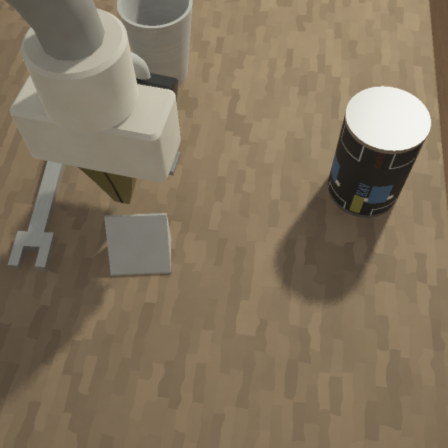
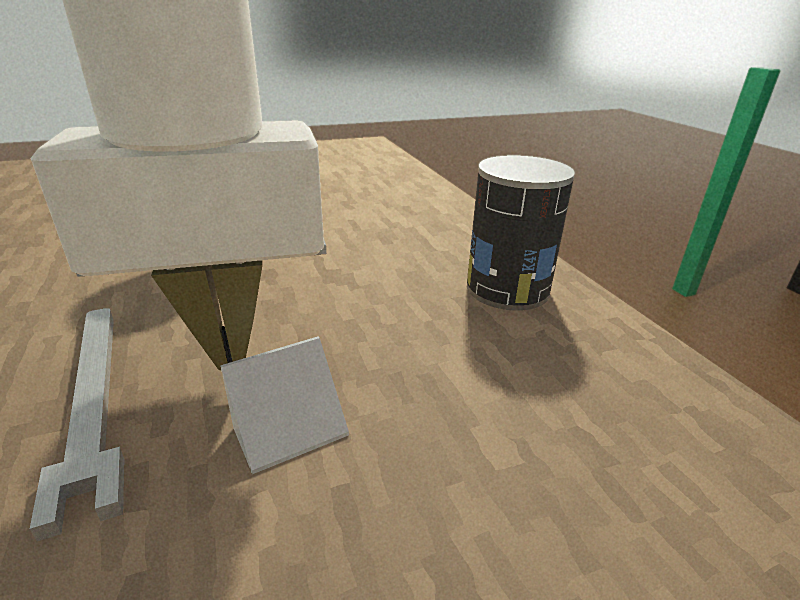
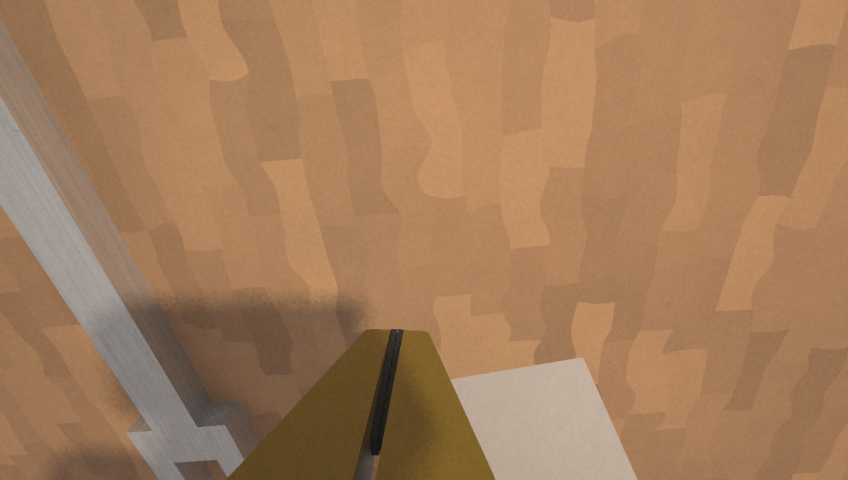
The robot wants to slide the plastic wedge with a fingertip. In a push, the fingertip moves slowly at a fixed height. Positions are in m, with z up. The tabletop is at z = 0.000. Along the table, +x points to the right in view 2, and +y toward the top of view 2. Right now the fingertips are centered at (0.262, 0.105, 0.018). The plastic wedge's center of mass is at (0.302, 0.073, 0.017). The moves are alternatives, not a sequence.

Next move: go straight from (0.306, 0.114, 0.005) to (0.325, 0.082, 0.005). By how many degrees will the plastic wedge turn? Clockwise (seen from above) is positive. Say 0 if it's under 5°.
36

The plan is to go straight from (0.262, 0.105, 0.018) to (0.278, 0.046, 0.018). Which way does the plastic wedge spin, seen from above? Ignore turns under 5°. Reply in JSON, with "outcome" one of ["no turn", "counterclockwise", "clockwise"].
{"outcome": "counterclockwise"}

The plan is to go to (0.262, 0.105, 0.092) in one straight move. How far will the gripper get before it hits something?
All the way

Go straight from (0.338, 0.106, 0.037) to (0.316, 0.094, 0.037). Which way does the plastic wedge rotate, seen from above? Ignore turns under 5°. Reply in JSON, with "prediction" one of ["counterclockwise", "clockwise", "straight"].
{"prediction": "counterclockwise"}

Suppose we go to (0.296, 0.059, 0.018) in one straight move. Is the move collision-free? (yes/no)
no

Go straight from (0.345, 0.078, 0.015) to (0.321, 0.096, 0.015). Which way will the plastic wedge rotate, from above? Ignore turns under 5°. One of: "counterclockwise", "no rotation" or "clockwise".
counterclockwise

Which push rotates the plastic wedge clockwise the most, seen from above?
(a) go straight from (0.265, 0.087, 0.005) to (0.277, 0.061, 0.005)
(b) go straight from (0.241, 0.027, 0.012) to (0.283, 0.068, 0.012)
(b)

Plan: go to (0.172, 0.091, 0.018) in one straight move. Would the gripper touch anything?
No
